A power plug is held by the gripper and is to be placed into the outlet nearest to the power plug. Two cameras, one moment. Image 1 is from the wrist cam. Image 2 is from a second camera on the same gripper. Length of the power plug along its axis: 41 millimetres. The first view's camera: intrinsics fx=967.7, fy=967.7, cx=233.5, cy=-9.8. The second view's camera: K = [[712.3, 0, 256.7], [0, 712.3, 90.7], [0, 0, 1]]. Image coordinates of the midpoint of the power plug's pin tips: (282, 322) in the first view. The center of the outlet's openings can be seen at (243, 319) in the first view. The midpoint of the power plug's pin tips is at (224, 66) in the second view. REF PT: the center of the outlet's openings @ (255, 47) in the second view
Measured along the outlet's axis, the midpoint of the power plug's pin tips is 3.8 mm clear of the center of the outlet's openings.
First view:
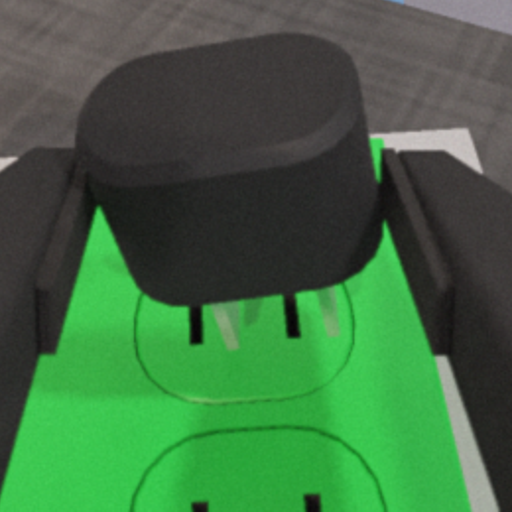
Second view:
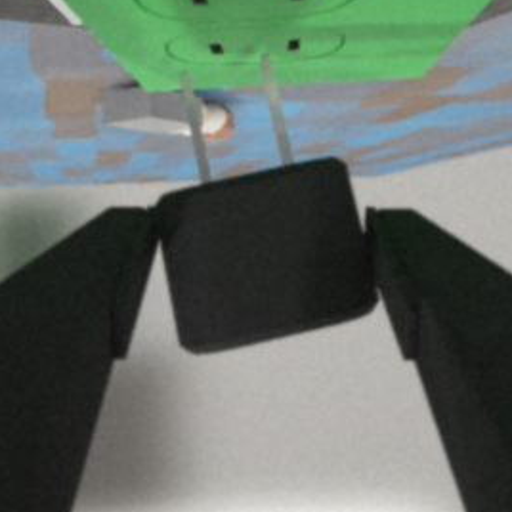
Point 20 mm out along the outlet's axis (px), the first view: (238, 221)
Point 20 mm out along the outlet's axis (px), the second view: (261, 169)
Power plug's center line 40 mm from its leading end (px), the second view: (280, 325)
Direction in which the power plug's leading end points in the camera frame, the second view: [-0.22, -0.96, 0.19]
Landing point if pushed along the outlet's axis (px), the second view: (223, 43)
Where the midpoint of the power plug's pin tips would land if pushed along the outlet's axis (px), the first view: (283, 339)
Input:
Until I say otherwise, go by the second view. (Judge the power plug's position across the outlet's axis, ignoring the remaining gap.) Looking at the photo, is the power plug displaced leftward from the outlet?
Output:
Yes
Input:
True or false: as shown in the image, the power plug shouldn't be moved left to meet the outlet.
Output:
True
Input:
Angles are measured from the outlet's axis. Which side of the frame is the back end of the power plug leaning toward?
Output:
Right
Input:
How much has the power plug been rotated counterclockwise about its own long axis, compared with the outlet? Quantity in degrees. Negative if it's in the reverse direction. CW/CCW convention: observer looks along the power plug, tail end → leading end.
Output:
-3
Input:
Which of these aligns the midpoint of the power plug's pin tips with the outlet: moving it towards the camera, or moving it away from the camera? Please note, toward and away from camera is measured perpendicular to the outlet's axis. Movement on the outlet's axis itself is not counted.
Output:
Away
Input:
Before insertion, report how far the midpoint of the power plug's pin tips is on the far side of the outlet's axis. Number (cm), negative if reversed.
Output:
-0.32
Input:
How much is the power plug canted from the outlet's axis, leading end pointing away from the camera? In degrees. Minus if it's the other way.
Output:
0
